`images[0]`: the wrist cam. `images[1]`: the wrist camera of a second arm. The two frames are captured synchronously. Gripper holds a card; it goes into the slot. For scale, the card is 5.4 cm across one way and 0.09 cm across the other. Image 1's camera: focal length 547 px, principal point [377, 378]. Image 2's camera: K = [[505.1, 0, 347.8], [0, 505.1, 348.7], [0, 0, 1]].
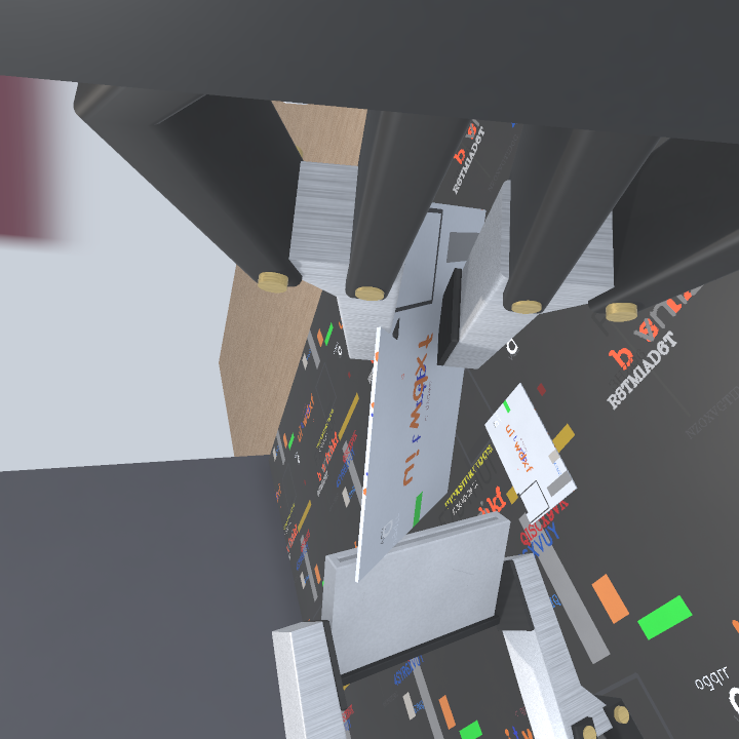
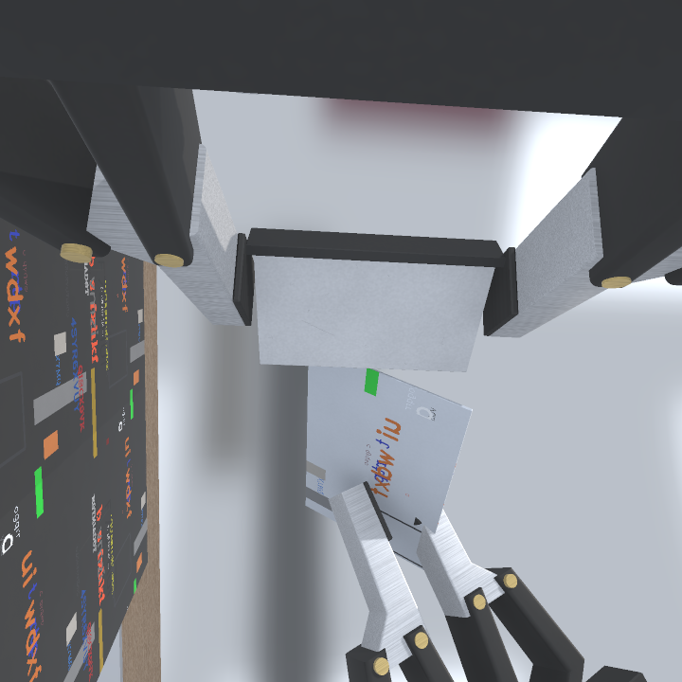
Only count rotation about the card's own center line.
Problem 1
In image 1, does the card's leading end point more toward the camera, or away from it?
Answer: away

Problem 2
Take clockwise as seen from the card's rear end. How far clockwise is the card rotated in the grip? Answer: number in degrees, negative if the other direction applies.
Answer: 30

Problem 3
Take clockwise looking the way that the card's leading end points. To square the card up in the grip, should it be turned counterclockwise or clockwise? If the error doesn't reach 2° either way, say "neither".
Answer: counterclockwise
